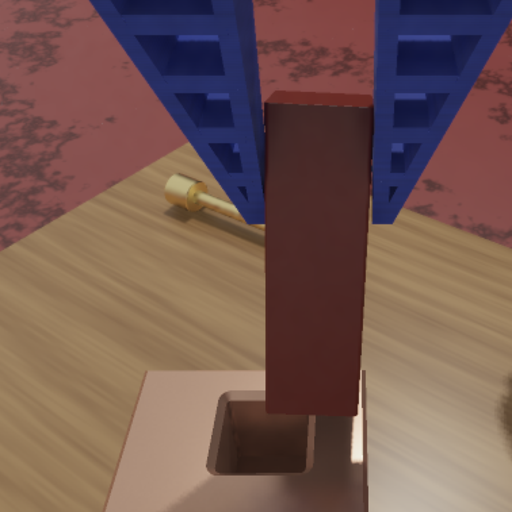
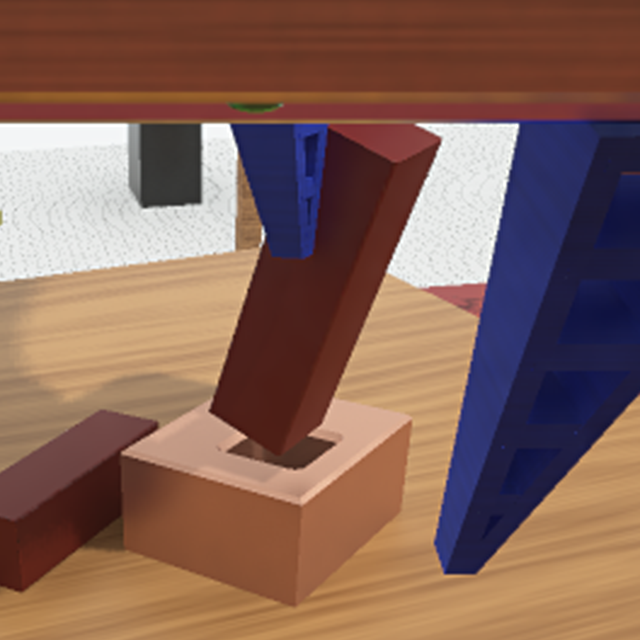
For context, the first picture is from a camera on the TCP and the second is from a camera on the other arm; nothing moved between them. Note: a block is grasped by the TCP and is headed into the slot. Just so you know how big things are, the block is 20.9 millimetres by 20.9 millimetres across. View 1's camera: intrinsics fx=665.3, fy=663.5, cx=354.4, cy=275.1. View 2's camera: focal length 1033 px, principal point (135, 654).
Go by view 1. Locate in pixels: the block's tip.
(314, 390)

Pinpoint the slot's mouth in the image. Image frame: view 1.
(263, 430)

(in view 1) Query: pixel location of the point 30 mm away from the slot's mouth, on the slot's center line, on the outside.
(251, 348)

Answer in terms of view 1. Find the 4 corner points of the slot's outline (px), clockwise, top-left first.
(226, 395), (309, 395), (305, 468), (212, 468)

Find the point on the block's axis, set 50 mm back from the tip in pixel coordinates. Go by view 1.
(319, 187)

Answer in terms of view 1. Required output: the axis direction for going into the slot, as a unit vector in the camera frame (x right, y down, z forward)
[0.00, 0.75, 0.66]

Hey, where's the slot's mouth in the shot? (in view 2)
(280, 441)

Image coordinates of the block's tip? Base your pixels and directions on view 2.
(266, 417)

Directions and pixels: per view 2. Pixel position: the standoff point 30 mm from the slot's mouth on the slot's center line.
(286, 324)

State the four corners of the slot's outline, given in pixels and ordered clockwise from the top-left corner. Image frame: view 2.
(221, 447), (265, 418), (338, 436), (296, 467)

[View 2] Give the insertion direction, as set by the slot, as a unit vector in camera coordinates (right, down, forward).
[0.03, 0.81, 0.58]

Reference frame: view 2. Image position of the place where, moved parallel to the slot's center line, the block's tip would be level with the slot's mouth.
(264, 462)

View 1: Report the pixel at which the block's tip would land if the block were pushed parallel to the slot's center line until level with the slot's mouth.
(315, 420)

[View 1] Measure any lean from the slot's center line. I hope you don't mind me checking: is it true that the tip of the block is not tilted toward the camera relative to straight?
No

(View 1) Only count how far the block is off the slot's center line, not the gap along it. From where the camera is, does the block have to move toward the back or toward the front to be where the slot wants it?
front

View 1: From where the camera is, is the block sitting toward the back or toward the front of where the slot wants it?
back

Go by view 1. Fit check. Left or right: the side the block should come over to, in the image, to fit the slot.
Left

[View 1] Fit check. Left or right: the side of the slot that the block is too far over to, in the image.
Right

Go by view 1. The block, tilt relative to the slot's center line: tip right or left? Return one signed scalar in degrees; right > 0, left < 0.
-5.6

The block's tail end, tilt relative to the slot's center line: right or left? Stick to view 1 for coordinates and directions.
right
